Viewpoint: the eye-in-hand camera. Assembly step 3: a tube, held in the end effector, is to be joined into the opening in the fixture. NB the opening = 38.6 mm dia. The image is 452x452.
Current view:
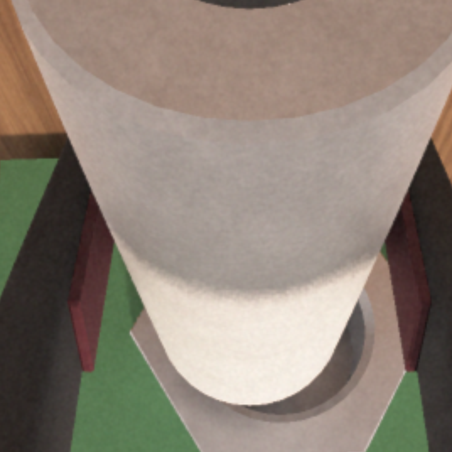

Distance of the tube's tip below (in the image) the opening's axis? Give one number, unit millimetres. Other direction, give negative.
0
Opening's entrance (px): (280, 328)
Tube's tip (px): (249, 314)
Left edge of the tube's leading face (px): (158, 314)
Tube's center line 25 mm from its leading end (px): (249, 282)
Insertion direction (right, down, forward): [0.00, 0.38, 0.92]
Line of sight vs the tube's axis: 14 degrees

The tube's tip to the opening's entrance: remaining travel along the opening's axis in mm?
Can't tell exactly from nearly end-on: probably 8 to 29 mm. A side view would settle it.
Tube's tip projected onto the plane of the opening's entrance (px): (249, 329)
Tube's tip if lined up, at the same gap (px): (282, 313)
